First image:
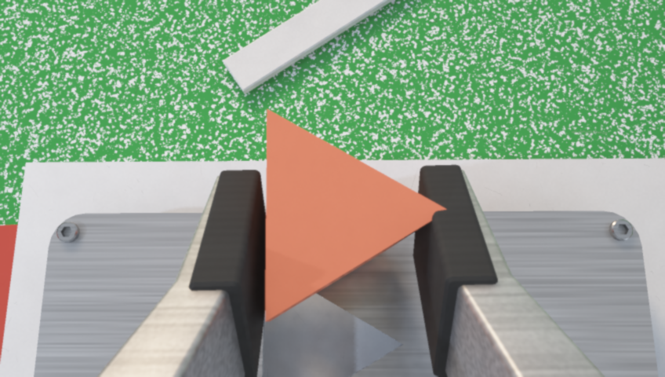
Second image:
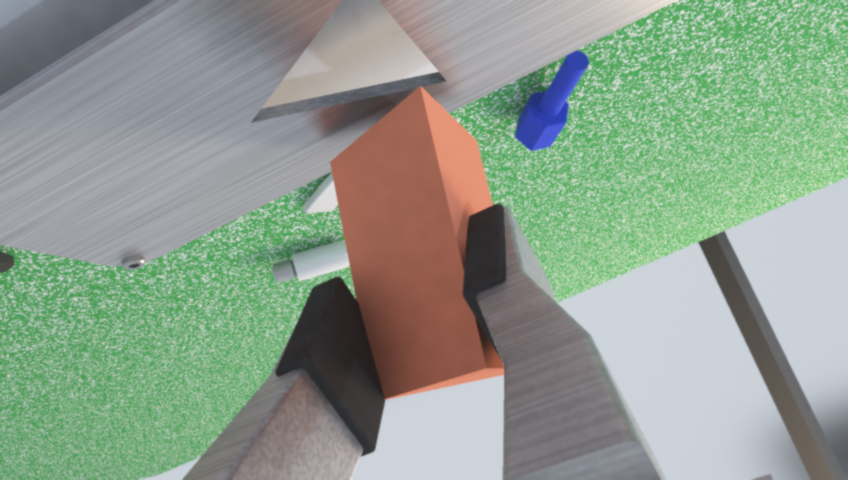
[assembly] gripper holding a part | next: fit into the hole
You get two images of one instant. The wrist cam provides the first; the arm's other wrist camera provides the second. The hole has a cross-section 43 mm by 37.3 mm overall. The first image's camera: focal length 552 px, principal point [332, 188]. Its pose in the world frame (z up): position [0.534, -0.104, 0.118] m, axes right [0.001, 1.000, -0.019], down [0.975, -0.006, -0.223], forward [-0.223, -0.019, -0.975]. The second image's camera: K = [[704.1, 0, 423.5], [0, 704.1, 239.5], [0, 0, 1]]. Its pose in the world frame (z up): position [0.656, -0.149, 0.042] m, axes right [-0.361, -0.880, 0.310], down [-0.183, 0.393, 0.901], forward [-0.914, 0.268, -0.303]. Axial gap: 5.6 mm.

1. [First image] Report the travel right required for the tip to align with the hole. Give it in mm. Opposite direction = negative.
-0.1
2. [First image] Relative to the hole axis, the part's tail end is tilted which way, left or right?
Right
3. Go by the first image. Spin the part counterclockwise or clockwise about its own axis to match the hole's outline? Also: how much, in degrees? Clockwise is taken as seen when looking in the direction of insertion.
1 deg clockwise
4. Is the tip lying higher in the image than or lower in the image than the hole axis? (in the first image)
Higher
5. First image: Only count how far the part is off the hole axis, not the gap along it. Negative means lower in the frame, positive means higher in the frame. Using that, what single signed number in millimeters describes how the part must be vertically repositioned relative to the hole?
-24.1 mm
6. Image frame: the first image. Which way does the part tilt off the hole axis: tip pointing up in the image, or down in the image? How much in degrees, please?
1 deg down
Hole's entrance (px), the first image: [309, 344]
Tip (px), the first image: [309, 251]
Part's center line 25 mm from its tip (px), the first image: [315, 237]
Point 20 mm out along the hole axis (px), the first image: [304, 349]
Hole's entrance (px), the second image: [353, 67]
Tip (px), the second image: [409, 131]
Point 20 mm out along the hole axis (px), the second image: [383, 156]
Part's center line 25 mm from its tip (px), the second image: [432, 237]
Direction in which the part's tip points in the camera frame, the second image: [-0.21, -0.94, 0.26]
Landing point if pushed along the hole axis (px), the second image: [401, 110]
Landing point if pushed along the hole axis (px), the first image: [310, 253]
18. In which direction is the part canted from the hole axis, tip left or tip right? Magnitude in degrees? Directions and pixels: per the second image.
6 deg right
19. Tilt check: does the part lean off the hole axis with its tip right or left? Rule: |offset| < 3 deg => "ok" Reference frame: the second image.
Right
